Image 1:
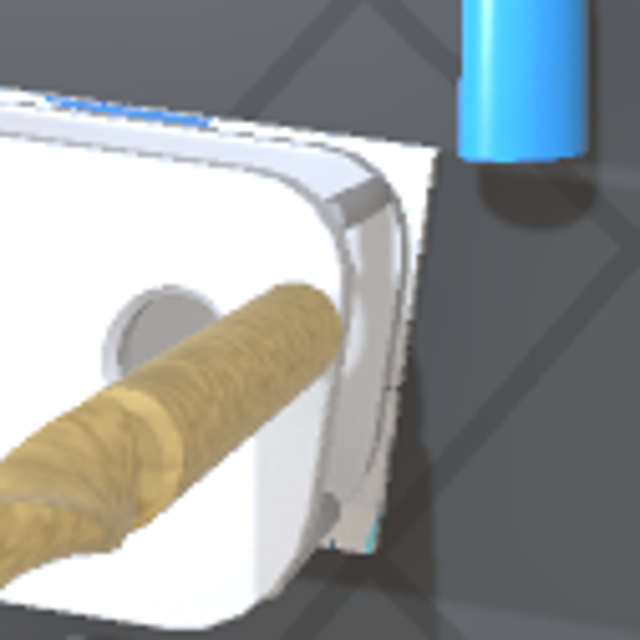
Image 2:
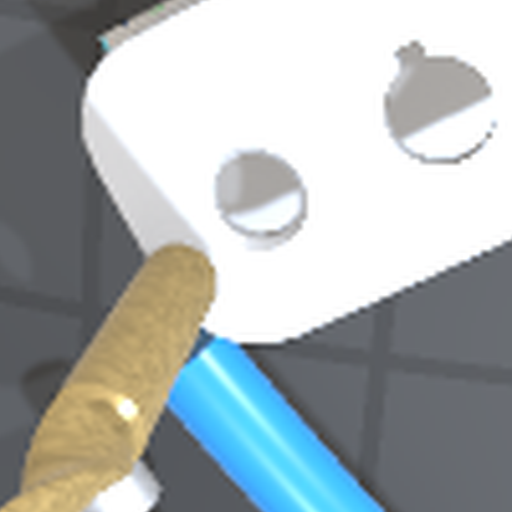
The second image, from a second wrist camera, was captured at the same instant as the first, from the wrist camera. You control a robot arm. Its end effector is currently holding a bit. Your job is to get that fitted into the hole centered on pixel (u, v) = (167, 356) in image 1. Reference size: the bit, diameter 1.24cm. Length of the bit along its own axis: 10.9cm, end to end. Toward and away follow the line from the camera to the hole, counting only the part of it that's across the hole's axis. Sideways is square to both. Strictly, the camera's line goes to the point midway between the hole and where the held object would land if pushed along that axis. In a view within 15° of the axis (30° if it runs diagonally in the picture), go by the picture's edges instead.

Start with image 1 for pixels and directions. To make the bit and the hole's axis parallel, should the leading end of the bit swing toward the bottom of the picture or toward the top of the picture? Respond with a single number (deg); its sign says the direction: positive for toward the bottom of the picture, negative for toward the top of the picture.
0

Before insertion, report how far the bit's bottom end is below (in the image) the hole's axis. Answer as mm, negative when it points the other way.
-3.6

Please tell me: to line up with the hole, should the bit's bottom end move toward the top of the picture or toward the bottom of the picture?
down
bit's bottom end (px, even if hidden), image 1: (295, 331)
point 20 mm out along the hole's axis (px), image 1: (90, 403)
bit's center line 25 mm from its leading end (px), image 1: (215, 389)
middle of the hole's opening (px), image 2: (254, 199)
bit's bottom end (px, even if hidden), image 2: (182, 277)
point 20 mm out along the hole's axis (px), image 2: (229, 247)
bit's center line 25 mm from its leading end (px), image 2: (142, 346)
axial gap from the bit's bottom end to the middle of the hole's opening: 2.2 mm
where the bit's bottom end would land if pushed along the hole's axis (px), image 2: (185, 271)
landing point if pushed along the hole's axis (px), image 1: (301, 327)

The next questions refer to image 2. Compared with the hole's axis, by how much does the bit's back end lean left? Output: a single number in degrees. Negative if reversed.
0

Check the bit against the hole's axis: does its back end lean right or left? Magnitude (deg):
0°
